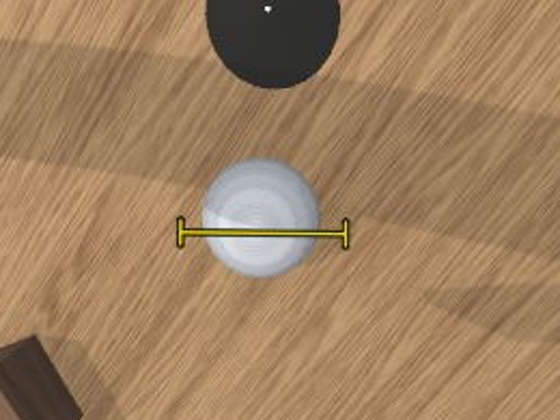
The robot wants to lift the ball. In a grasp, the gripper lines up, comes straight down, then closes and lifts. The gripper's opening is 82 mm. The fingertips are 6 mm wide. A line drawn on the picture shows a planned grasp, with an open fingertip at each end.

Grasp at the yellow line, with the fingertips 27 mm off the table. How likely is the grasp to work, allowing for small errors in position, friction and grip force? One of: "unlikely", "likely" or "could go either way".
likely
